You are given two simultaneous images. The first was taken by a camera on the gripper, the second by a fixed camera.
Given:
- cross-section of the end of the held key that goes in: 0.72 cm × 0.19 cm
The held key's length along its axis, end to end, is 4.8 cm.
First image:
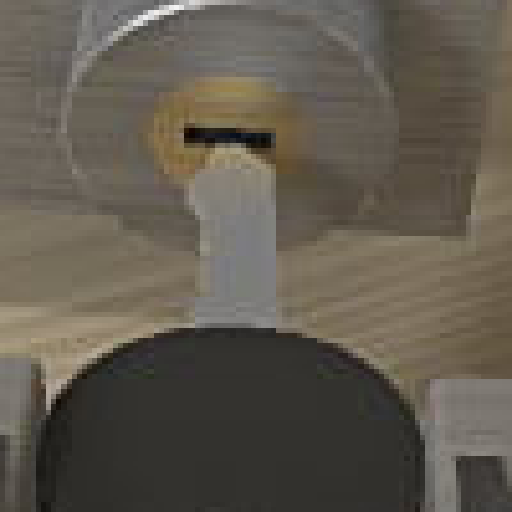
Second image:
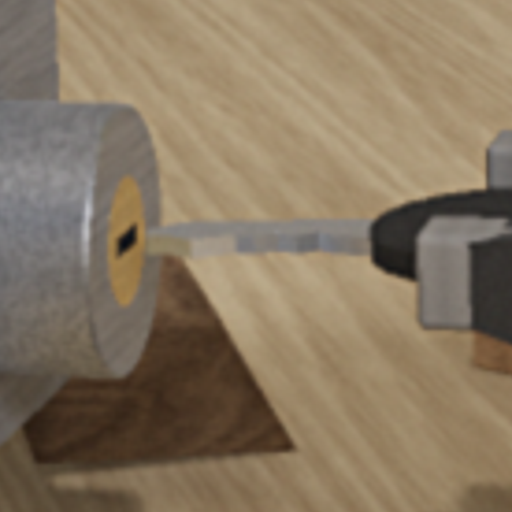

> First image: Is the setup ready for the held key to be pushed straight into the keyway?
Not yet. Tilt the held key's tail end 2.8 deg left and 2.6 deg to the far side, pivoting on its leading end. Then slide it straight in.
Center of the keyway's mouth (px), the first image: [228, 138]
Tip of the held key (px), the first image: [227, 155]
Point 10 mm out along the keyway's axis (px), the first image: [223, 216]
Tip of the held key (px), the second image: [148, 241]
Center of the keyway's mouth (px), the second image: [126, 241]
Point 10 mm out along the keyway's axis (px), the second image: [222, 245]
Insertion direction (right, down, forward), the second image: [-0.92, -0.02, 0.39]
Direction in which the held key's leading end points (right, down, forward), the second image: [-0.94, 0.04, 0.35]
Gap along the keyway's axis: 2.4 mm
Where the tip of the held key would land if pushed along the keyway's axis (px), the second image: [126, 240]
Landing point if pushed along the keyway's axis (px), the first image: [229, 137]
